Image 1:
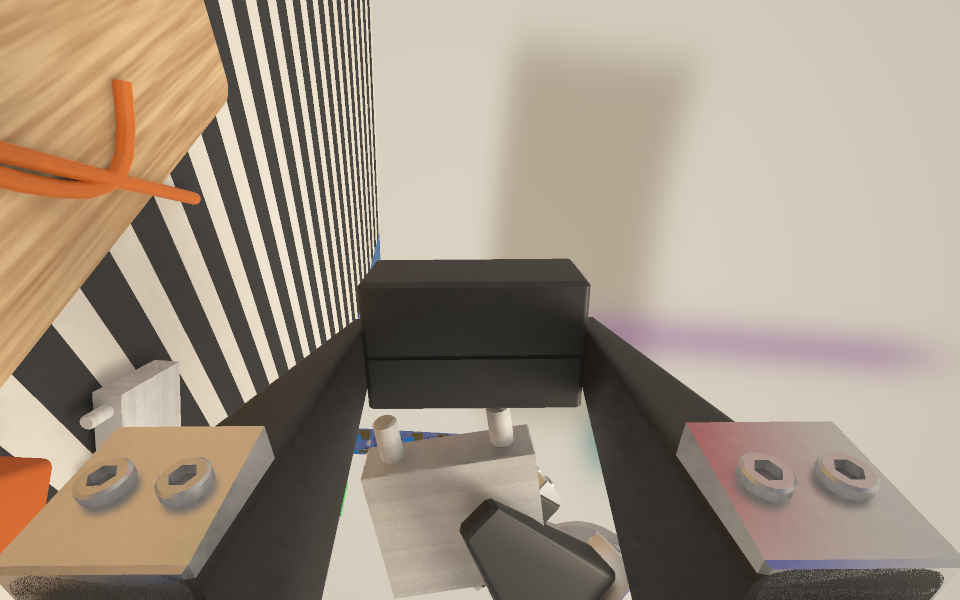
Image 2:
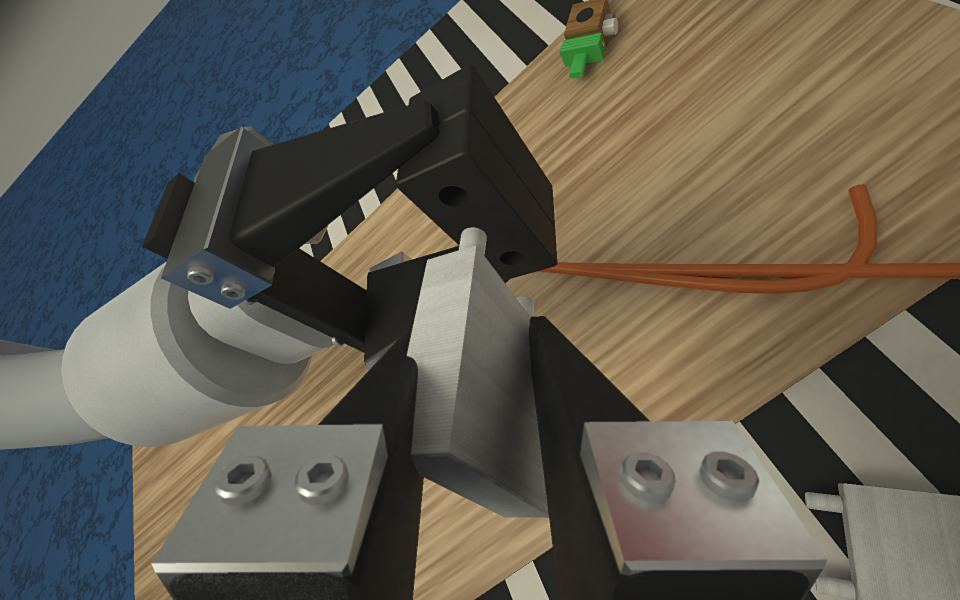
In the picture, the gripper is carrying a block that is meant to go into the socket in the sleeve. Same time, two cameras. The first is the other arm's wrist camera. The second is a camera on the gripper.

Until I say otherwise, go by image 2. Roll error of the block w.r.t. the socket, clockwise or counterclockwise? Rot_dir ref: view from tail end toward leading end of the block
Clockwise
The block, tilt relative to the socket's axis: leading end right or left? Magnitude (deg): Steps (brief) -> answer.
Leading end at [500, 270]
50 mm back along its center line: [483, 471]
If it were straight, that would be at [499, 478]
The difference has a component of 16.0 px left
At about 5.07 px/mm, that's 16.0 / 5.07 = 3.2 mm
Its tail end leans asin(3.2 / 50) = 4° that way, so its leading end points right
So: Right, 4°
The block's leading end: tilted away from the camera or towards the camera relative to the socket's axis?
Away
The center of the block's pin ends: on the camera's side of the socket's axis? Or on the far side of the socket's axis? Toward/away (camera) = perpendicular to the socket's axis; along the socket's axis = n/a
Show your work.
Image 2: leading end at [500, 270], socket at [485, 230]
Image 1: leading end at [440, 412], socket at [474, 386]
Let g be the gap along the axis, d the offset away from image 2's camera, and s the offset to the right in image 2
s ≈ 4.1 mm
In image 2 it looks 10.1 mm out along the axis: 0.79 g + 0.61 d - 0.01 s = 10.1
In image 1 it looks -8.6 mm across the axis (right is positive): -0.86 d - 0.51 s = -8.6
Solving: g = 7.0 mm, d = 7.6 mm
So: Far side
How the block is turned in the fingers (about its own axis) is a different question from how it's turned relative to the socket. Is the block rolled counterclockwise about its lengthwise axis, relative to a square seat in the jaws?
Yes
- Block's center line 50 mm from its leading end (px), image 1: [469, 558]
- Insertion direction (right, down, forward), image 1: [-0.01, -0.94, -0.34]
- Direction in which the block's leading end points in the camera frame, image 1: [-0.14, -0.93, -0.34]
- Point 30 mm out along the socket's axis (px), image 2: [482, 340]
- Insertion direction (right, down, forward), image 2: [0.04, -0.87, 0.49]
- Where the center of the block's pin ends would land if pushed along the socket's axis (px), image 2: [500, 248]
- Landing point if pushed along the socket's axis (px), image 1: [439, 387]
